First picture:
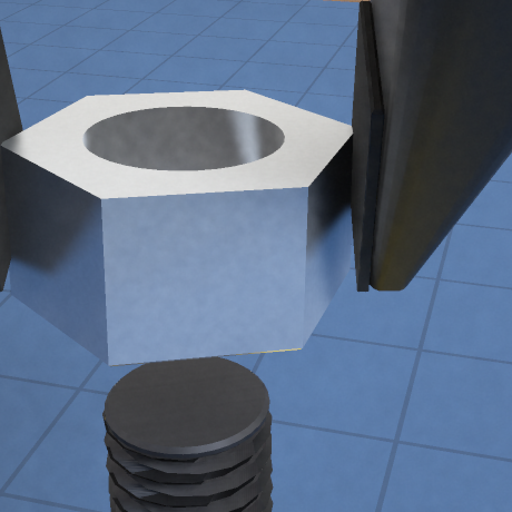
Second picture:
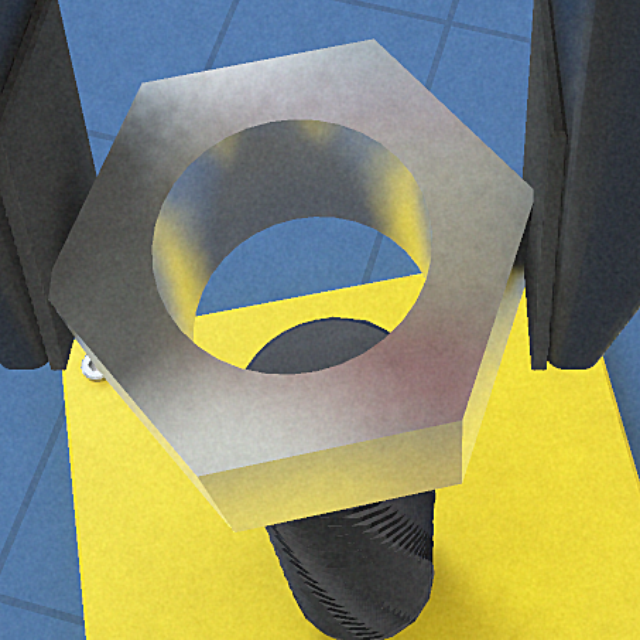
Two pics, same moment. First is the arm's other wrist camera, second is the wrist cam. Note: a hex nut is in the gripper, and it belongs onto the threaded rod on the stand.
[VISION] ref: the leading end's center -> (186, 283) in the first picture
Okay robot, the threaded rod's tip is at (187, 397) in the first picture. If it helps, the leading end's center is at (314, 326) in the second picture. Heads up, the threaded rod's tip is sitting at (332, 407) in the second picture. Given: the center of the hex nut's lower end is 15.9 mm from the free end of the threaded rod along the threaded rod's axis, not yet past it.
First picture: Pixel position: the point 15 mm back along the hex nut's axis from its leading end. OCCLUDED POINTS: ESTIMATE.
(184, 154)
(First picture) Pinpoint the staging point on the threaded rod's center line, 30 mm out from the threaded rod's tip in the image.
(176, 159)
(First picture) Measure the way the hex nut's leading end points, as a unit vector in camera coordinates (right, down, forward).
[-0.02, 0.93, 0.36]
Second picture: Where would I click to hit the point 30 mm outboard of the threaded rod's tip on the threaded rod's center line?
(307, 265)
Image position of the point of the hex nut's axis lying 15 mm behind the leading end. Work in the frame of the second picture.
(295, 252)
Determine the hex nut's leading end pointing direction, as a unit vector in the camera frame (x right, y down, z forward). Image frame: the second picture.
[0.02, 0.43, 0.90]
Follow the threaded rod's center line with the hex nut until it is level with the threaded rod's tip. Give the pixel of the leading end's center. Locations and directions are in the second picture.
(327, 394)
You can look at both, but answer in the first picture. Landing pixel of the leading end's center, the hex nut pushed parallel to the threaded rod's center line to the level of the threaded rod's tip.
(191, 404)
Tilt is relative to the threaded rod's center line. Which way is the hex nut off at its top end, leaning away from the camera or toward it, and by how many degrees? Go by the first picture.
Away from the camera, 2°
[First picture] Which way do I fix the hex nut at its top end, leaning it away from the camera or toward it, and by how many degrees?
Toward the camera, 2°
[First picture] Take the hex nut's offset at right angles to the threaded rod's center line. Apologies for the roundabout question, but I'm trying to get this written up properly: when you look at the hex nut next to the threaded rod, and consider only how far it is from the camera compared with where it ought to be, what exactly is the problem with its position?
It's too close to the camera
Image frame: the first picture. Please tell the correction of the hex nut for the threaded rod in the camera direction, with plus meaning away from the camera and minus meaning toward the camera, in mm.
+1.4 mm
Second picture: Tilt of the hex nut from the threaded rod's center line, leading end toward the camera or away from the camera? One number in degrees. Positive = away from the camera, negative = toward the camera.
2
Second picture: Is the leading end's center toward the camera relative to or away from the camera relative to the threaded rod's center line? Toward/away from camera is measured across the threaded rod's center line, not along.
Away
